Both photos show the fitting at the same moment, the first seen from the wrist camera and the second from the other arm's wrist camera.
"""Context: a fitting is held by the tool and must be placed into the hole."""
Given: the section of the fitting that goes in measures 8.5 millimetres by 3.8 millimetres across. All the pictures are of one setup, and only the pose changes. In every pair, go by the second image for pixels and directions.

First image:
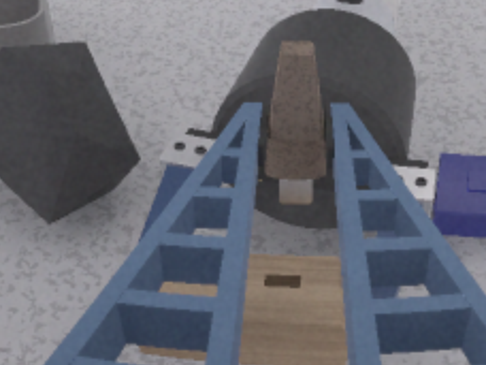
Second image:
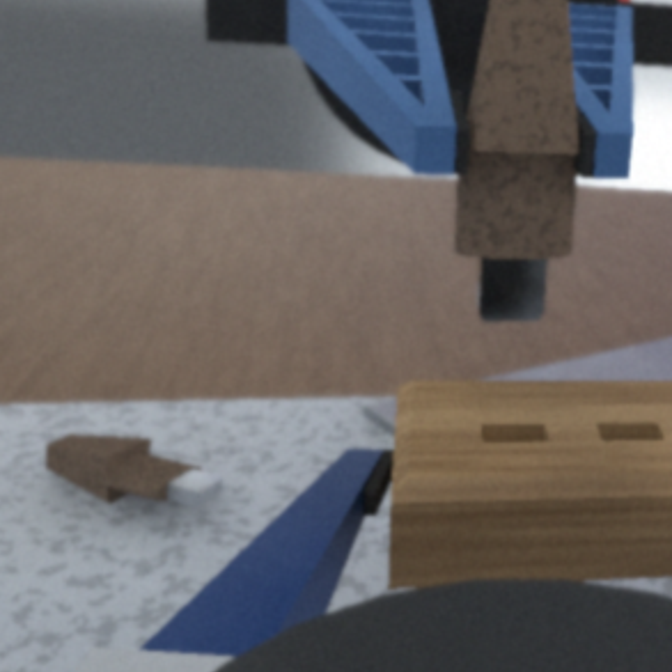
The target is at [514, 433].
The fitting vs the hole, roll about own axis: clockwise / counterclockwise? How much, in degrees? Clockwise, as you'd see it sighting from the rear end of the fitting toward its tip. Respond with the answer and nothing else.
counterclockwise, 2 degrees

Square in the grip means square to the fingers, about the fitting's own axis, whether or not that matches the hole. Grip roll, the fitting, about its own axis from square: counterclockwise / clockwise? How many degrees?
0 degrees

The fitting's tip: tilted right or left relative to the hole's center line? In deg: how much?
0 degrees

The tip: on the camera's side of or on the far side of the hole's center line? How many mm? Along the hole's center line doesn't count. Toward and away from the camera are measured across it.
camera's side, 8.6 mm
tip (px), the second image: [509, 316]
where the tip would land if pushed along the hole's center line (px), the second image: [499, 465]

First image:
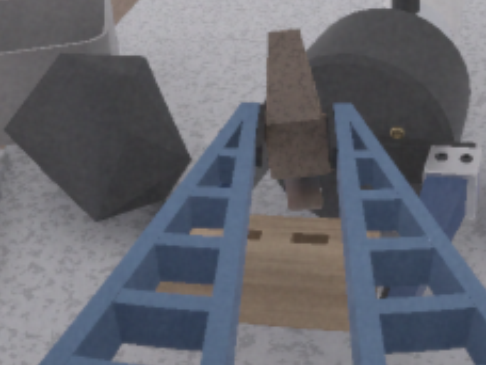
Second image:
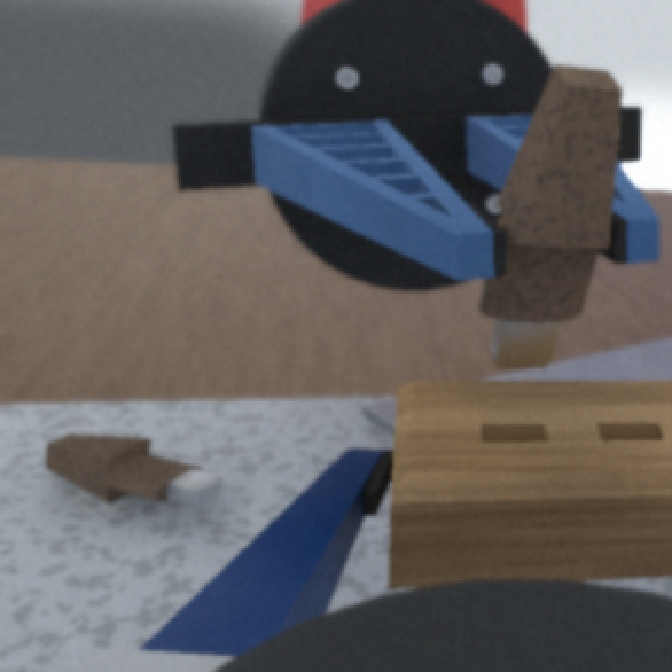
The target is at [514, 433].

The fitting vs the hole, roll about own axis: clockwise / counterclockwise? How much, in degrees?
counterclockwise, 10 degrees

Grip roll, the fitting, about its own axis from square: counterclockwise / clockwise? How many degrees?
clockwise, 1 degree

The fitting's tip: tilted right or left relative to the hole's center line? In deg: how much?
left, 8 degrees

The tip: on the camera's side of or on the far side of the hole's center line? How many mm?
far side, 2.4 mm
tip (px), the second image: [518, 360]
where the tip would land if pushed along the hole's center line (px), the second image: [514, 424]

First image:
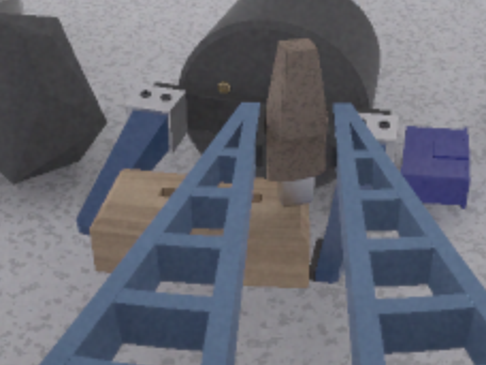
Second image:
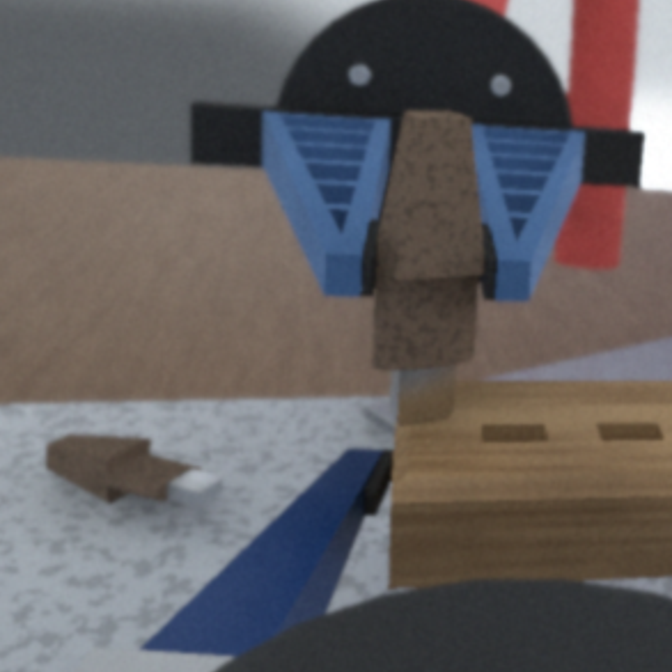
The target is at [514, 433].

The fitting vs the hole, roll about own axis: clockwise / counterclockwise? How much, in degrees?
counterclockwise, 19 degrees

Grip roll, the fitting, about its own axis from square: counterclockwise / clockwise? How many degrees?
counterclockwise, 19 degrees

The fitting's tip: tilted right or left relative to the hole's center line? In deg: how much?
left, 1 degree

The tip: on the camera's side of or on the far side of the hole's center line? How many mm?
far side, 1.8 mm
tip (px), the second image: [420, 418]
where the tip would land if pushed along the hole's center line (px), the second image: [420, 424]

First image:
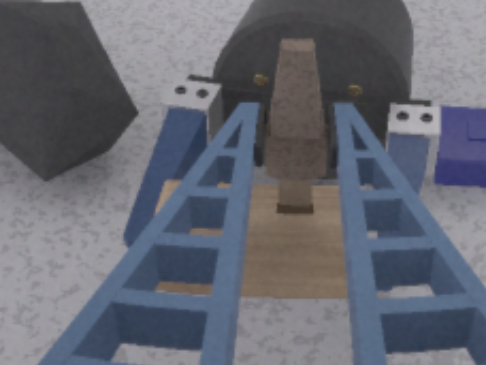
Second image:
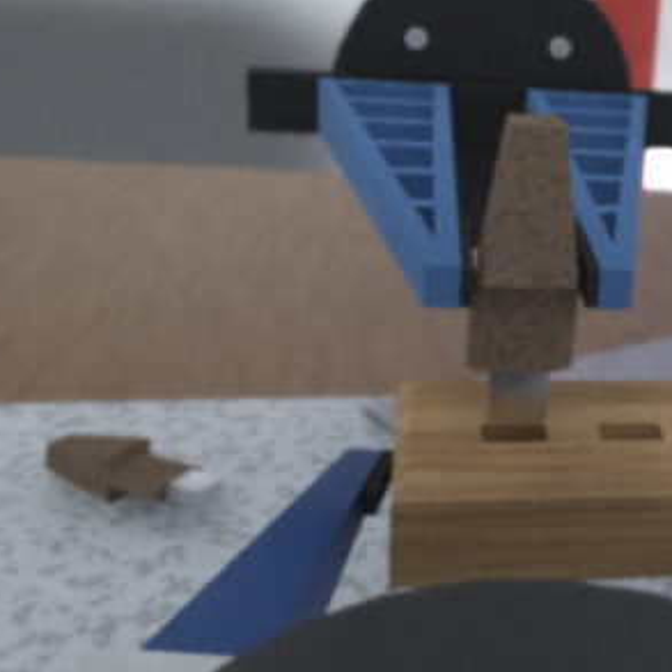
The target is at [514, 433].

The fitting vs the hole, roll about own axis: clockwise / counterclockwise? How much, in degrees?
0 degrees

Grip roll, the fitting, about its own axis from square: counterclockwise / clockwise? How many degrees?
0 degrees

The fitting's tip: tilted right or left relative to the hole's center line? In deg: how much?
0 degrees

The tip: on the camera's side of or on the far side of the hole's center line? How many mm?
0.0 mm
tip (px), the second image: [515, 419]
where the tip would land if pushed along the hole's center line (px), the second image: [514, 433]

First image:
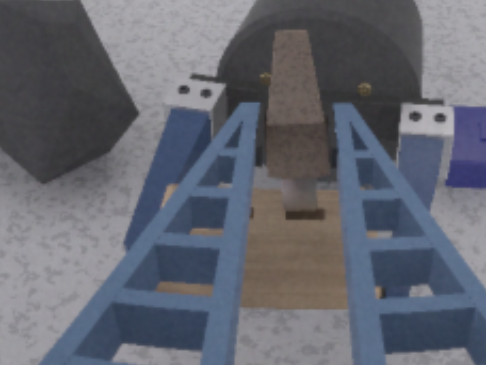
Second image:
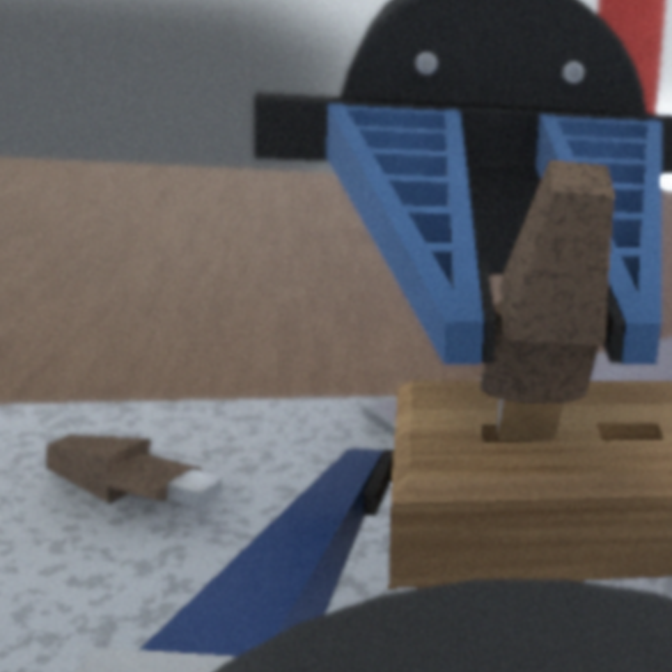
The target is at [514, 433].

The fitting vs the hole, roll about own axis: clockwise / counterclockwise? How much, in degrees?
0 degrees

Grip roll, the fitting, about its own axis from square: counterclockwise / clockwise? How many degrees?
clockwise, 1 degree

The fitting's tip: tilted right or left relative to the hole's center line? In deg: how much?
left, 6 degrees

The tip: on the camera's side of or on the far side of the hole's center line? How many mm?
camera's side, 1.1 mm
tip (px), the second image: [524, 432]
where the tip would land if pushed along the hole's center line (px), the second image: [524, 437]

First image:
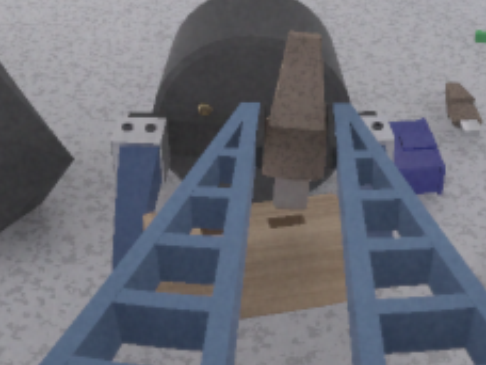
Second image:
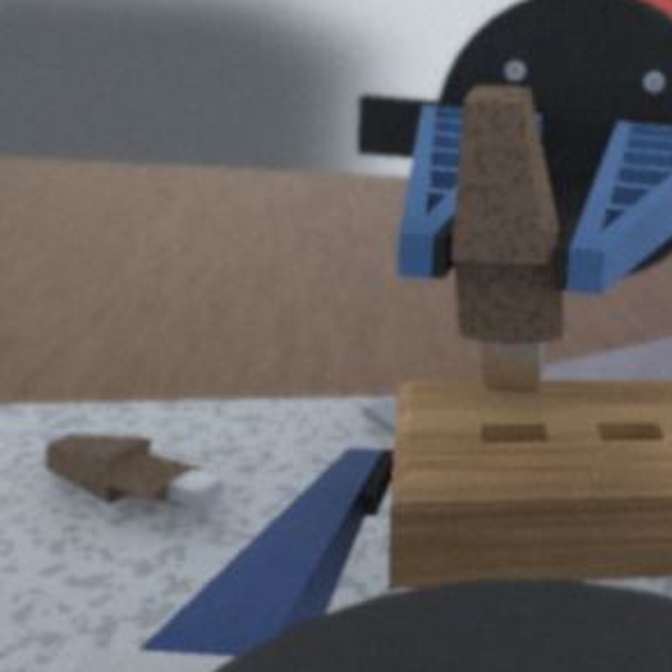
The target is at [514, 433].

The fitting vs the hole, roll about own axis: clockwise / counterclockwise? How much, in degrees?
clockwise, 14 degrees

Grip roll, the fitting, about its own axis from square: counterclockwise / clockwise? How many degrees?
0 degrees

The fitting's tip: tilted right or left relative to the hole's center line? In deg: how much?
right, 6 degrees

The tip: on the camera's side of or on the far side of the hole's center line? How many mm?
far side, 2.9 mm
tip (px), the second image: [514, 385]
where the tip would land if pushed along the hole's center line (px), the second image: [511, 422]
